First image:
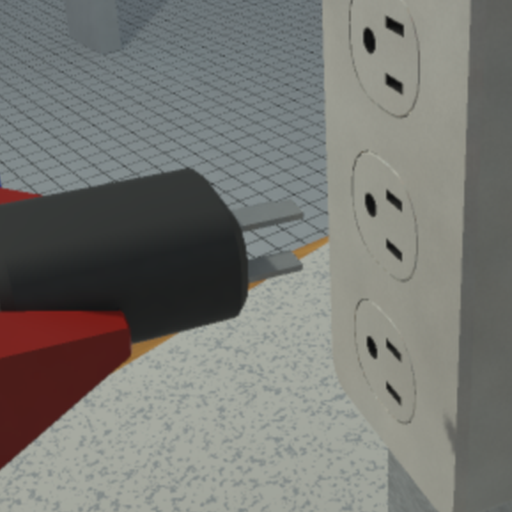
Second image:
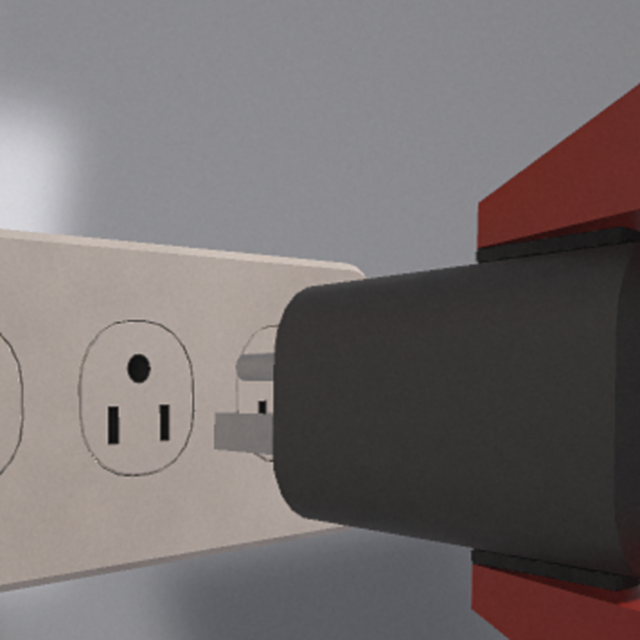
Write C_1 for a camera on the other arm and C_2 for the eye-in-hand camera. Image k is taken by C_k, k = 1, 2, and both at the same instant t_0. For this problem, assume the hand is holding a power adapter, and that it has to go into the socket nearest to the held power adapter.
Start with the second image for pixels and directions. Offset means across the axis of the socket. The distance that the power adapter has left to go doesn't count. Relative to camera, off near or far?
Far
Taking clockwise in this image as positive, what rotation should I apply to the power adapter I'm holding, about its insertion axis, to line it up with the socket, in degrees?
-2°
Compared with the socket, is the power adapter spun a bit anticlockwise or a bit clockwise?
clockwise
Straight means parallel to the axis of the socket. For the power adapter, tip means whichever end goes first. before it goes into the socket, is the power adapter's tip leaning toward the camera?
yes
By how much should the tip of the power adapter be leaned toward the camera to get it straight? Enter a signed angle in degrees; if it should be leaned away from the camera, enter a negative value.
-2°
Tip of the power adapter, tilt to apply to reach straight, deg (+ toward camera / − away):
-2°
